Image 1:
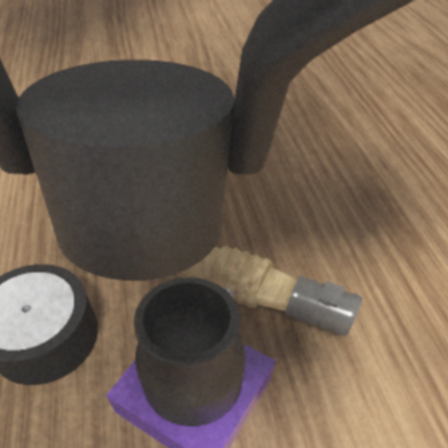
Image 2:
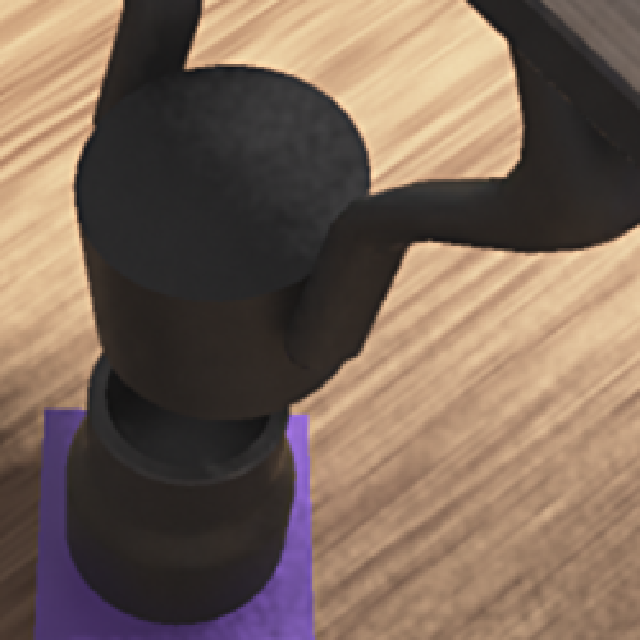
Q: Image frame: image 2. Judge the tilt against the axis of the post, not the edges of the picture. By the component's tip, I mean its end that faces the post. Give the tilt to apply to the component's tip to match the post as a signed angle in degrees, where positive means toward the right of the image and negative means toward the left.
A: -7°
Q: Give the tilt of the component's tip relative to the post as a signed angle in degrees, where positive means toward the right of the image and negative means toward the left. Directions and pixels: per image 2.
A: +7°
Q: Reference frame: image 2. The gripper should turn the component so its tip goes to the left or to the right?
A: So the tip goes to the left.
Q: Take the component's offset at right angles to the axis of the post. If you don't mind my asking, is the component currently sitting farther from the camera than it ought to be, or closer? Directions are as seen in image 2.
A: closer
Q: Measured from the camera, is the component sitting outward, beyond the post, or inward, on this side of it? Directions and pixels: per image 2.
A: Inward
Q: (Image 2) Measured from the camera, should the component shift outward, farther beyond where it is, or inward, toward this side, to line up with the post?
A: Outward
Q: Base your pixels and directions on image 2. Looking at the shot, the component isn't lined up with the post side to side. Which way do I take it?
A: Left
